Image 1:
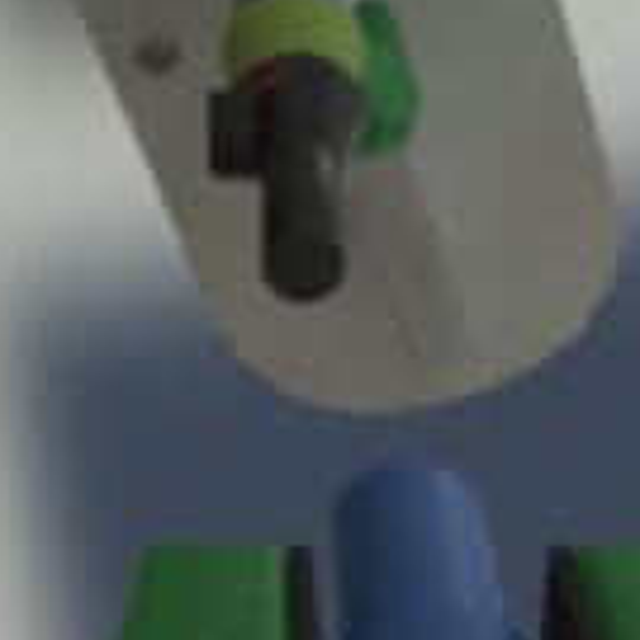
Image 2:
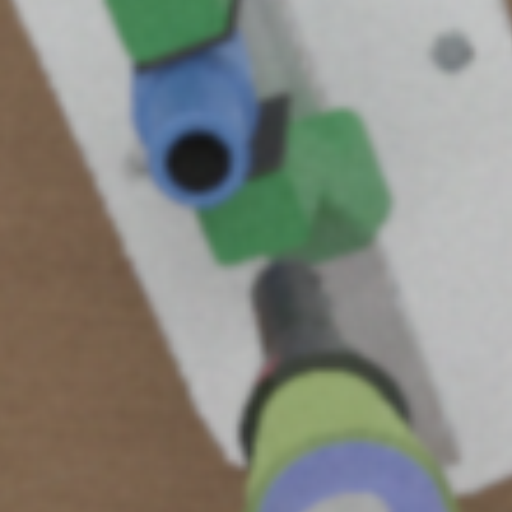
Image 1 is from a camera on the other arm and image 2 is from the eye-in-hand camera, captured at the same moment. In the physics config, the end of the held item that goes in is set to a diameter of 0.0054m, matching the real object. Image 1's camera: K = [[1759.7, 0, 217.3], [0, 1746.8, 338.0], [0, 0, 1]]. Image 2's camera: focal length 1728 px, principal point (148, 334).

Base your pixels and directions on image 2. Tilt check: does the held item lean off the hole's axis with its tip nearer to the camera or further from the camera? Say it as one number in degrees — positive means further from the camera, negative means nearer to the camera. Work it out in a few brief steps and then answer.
Tip at (287, 291)
30 mm back along its center line: (340, 490)
If it were straight, that would be at (328, 503)
The difference has a component of 11.1 px nearer to the camera
At about 15.71 px/mm, that's 11.1 / 15.71 = 0.7 mm
Its back end leans asin(0.7 / 30) = 1° that way, so its tip points further from the camera
=> +1
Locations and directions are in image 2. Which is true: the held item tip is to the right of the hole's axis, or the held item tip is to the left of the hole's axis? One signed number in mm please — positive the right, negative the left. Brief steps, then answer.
Tip at (287, 291), hole at (198, 162)
Gap along the axis ≈ 20.8 mm
Pushed straight in, it lands at (268, 193)
Its miss has a component of 64.5 px to the right
Scale that way ≈ 12.25 px/mm
Offset = 64.5 / 12.25 = 5.3 mm
=> +5.3
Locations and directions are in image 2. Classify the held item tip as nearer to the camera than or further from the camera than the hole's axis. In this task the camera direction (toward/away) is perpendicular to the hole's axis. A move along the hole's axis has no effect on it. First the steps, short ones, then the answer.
Image 2: tip at (287, 291), hole at (198, 162)
Image 1: tip at (303, 268), hole at (404, 519)
Let g be the gap along the axis, d the offset away from image 2's camera, and s the offset to the right in image 2
s ≈ 5.3 mm
In image 2 it looks 9.7 mm out along the axis: 0.32 g + 0.95 d - 0.05 s = 9.7
In image 1 it looks 16.6 mm out along the axis: 0.6 g - 0.05 d + 0.8 s = 16.6
Solving: g = 20.9 mm, d = 3.5 mm
=> Further
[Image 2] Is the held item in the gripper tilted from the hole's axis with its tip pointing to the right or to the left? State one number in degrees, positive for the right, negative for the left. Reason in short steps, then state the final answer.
Tip at (287, 291)
30 mm back along its center line: (340, 490)
If it were straight, that would be at (328, 503)
The difference has a component of 13.7 px to the right
At about 18.16 px/mm, that's 13.7 / 18.16 = 0.8 mm
Its back end leans asin(0.8 / 30) = 2° that way, so its tip points to the left
=> -2
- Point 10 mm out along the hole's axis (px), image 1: (388, 418)
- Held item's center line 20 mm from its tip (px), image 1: (297, 131)
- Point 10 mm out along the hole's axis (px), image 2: (202, 204)
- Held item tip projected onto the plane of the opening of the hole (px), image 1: (320, 455)
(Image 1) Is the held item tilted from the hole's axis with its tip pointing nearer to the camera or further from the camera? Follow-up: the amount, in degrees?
2° further
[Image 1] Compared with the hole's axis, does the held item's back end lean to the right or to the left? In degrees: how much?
1° right
